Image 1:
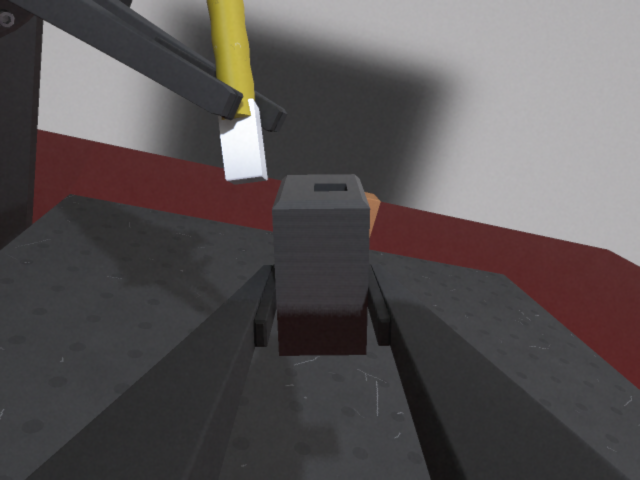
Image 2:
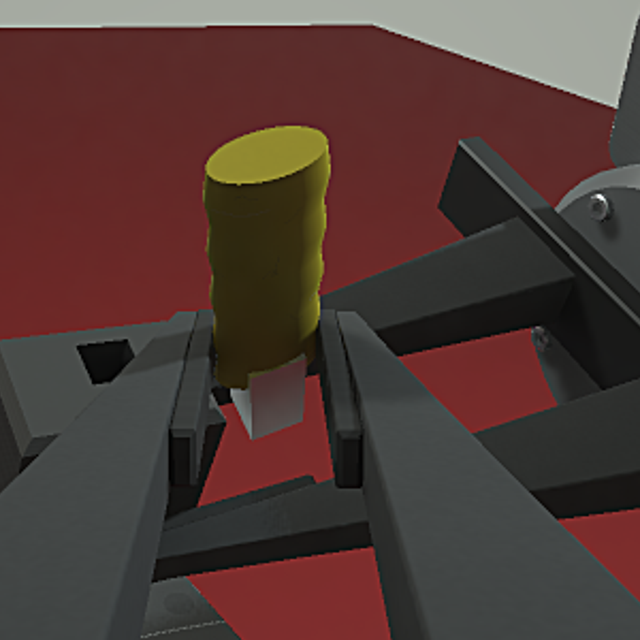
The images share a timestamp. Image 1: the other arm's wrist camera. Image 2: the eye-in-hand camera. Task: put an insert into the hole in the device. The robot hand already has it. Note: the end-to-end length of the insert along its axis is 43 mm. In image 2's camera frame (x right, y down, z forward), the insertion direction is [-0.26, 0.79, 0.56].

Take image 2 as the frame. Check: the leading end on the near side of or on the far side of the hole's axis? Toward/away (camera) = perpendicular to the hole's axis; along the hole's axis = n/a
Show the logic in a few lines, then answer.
Image 2: leading end at (266,409), hole at (110,361)
Image 1: leading end at (247,180), hole at (330,187)
Let g be the gap along the axis, d the offset away from image 2's camera, and s the offset to the right in image 2
s ≈ 19.9 mm
In image 2 it looks -1.4 mm out along the axis: 0.73 g + 0.68 d - 0.07 s = -1.4
In image 1 it looks 1.3 mm out along the axis: 0.97 g - 0.13 d - 0.2 s = 1.3
Solving: g = 4.8 mm, d = -5.1 mm
So: Near side

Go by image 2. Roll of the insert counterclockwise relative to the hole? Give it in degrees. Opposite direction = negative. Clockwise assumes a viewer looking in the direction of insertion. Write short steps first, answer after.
Across its leading end, its midline runs from (241,419) to (291,400)
Matched to the hole, that would run from (241,419) to (291,399)
So it's rolled about 1° clockwise
So: -1

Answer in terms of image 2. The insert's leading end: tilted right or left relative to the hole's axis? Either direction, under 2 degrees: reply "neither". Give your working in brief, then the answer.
Leading end at (266,409)
30 mm back along its center line: (267,250)
If it were straight, that would be at (343,208)
The difference has a component of 64.6 px left
At about 10.04 px/mm, that's 64.6 / 10.04 = 6.4 mm
Its back end leans asin(6.4 / 30) = 12° that way, so its leading end points right
So: Right

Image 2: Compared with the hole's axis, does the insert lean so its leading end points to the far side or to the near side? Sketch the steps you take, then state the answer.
If it were straight, the insert would be seen about 47° from end-on
It's seen about 30° from end-on
Its back end leans 47 - 30 = 17° to the near side, so its leading end points to the far side
So: Far side

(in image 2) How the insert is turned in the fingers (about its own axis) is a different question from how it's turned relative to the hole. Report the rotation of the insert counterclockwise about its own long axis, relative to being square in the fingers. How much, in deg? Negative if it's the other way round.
24
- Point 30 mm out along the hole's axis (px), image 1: (329,34)
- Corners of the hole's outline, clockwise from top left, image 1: (314,183), (345,183), (347,191), (313,191)
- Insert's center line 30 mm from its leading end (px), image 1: (227,18)
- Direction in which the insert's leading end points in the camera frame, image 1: [0.12, 0.99, 0.00]
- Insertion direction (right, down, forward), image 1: [0.01, 0.94, 0.34]
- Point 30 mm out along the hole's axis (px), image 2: (159,163)
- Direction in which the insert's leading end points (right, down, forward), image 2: [0.01, 0.64, 0.77]
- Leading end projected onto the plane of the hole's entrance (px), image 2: (256,436)
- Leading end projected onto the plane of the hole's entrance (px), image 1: (249,205)

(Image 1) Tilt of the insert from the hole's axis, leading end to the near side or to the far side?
Near side
